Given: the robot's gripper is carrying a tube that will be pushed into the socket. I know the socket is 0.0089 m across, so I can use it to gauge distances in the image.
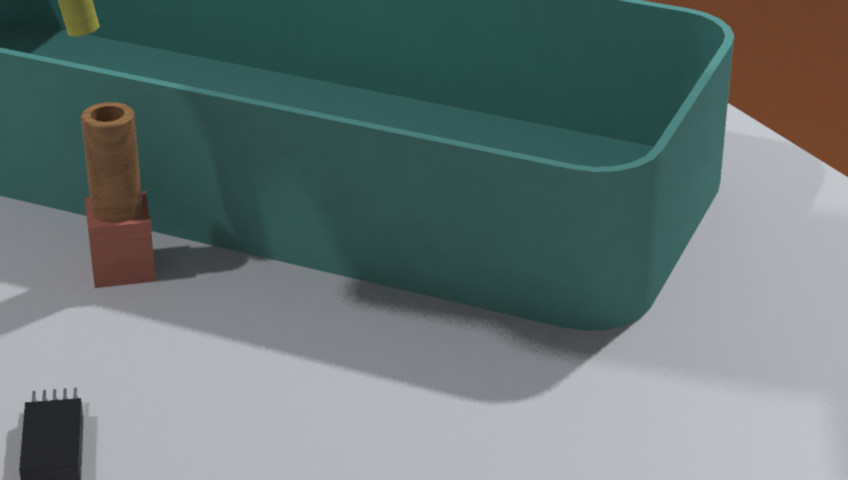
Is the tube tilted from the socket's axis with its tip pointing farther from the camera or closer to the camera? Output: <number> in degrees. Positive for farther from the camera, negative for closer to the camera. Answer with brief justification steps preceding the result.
If it were straight, the tube would be seen about 65° from end-on
It's seen about 70° from end-on
Its rear end leans 70 - 65 = 5° farther from the camera, so its tip points closer to the camera
Answer: -5
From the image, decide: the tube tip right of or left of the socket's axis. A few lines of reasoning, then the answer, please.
Tip at (83, 29), socket at (107, 113)
Gap along the axis ≈ 24.7 mm
Pushed straight in, it lands at (92, 114)
Its miss has a component of 14.8 px left
Scale that way ≈ 3.83 px/mm
Offset = 14.8 / 3.83 = 3.9 mm
Answer: left
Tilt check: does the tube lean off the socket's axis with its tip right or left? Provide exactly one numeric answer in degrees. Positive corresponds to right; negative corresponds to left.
9
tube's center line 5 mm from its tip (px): (78, 11)
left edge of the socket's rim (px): (90, 115)
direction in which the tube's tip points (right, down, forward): [0.18, 0.86, 0.49]
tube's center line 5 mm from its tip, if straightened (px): (81, 11)
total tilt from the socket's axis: 10°
